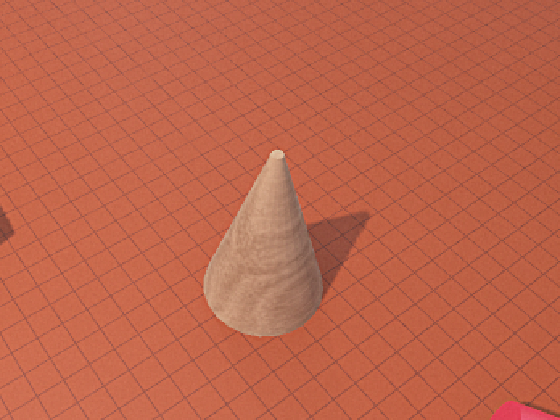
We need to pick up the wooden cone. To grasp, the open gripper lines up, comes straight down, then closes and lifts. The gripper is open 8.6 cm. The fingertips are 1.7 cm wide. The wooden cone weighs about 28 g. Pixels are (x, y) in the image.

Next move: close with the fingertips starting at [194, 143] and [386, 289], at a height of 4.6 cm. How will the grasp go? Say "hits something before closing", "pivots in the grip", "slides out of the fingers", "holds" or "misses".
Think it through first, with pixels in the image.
Way in: clear.
The fingers overlap it by 2.4 cm from their tips.
Width at the pads: 1.8 cm
Once gripped, the pads press on it about 15° from head-on.
Weight: about 28 g
Center of mass: [266, 255], 0.1 cm horizontally from the middle of where it's gripped
The pads can hold that.
Answer: holds
